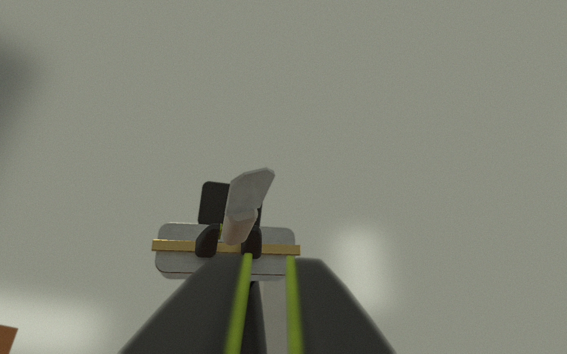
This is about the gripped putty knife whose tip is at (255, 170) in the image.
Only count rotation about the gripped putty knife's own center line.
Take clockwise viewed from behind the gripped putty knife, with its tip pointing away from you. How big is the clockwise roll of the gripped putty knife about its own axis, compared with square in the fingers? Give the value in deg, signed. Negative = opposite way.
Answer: 18
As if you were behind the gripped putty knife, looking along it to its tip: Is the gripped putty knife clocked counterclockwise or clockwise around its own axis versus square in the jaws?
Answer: Clockwise
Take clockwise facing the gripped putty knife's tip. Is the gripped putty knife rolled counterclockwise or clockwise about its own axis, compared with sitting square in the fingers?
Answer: Counterclockwise
